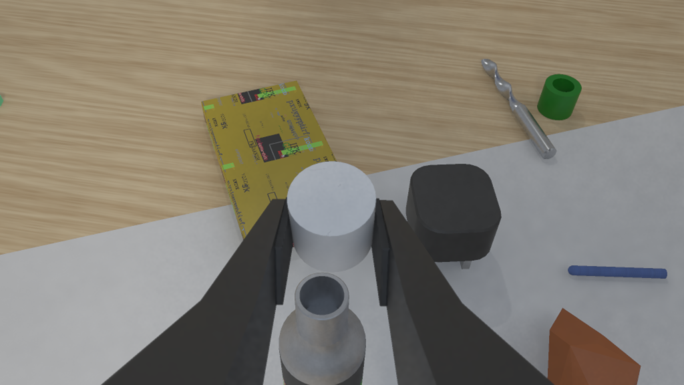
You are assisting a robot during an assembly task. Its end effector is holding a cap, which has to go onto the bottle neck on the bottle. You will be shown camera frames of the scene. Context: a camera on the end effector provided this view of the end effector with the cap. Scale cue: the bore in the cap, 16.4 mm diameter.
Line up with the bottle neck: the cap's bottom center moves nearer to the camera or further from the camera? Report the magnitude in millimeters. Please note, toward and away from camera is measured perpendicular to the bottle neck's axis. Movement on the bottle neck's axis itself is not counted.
Nearer, 2.1 mm
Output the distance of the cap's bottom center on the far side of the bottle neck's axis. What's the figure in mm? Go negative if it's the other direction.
2.1
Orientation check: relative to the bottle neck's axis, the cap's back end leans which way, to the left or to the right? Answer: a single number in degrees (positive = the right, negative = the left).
-1
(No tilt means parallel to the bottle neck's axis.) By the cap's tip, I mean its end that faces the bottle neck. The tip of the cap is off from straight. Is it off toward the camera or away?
away
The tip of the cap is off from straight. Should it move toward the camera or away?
toward
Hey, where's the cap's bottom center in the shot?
[332, 236]
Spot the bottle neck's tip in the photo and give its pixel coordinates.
[321, 295]
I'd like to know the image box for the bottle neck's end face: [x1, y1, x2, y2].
[294, 271, 349, 319]
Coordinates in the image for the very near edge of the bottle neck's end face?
[321, 319]
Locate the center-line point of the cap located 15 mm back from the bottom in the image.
[331, 205]
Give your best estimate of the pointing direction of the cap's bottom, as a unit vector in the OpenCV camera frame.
[0.02, 0.56, 0.83]
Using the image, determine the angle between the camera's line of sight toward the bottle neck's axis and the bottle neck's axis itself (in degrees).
31°
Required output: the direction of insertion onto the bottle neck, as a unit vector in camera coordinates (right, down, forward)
[-0.01, 0.66, 0.75]
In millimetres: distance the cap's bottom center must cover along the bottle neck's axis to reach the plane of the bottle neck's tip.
25.0 mm
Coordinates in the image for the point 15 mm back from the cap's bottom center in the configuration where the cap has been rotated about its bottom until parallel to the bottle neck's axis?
[333, 198]
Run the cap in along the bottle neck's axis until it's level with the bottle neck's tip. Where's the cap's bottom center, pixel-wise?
[332, 288]
